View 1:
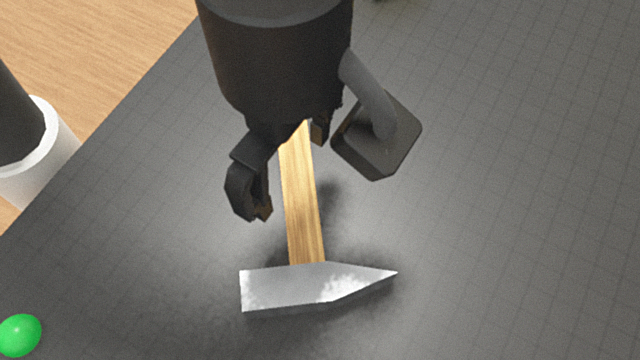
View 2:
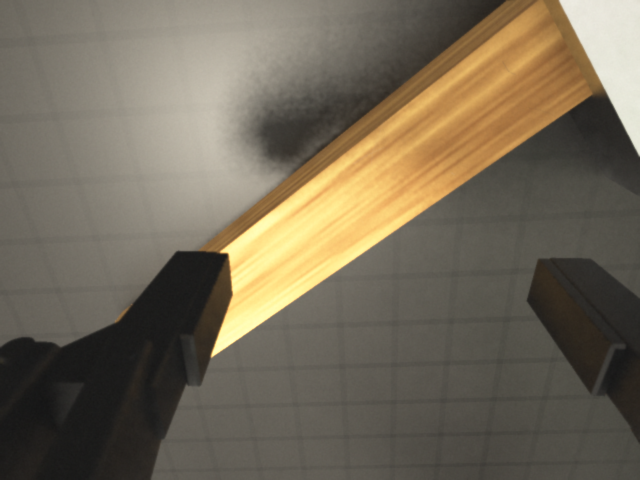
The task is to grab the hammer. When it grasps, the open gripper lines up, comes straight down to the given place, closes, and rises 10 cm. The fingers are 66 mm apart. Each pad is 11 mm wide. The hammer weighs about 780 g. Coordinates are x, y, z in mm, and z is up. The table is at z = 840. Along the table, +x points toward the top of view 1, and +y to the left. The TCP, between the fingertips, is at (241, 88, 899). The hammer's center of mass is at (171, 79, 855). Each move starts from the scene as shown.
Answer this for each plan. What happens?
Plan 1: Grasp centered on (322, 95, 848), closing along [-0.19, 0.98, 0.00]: It swings in the fingers, since they grip too far from its center of mass.
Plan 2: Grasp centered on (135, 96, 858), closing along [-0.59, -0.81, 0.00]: A finger hits the hammer on the way in.
